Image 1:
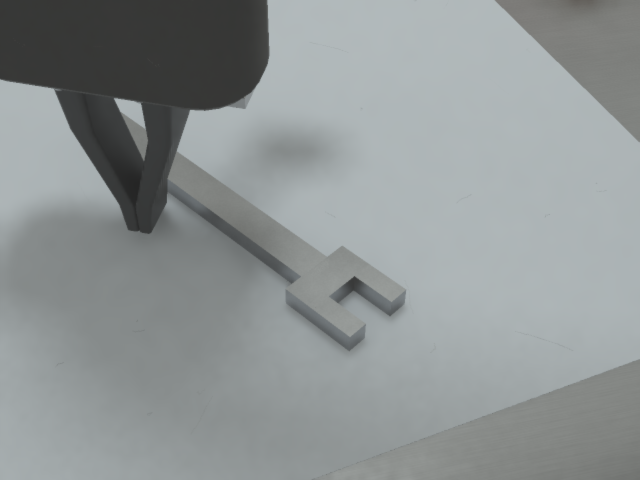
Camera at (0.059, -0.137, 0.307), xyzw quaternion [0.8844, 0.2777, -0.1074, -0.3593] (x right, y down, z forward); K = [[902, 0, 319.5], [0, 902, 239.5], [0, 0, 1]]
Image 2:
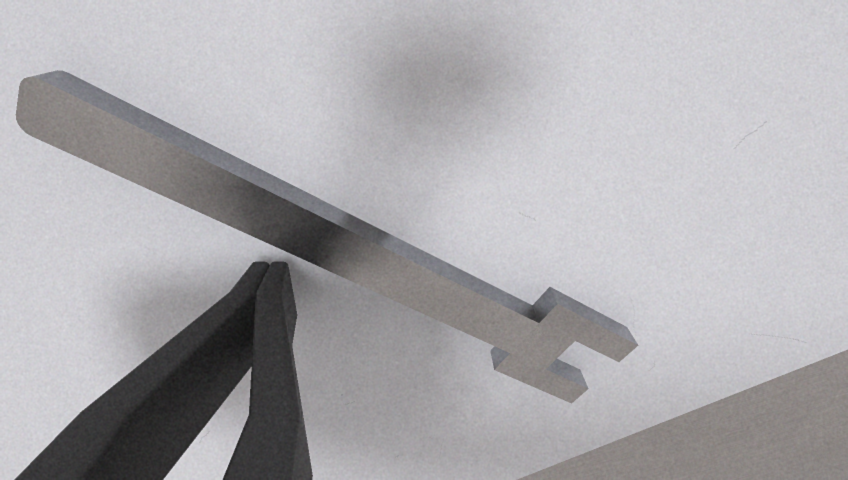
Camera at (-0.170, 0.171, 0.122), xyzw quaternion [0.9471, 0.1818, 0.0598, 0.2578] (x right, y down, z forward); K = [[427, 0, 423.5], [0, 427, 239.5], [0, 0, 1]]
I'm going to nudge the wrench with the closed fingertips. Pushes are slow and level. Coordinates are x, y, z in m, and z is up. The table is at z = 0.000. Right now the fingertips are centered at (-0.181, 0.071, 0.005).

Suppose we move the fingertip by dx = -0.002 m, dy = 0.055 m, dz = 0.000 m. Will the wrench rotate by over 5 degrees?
Yes
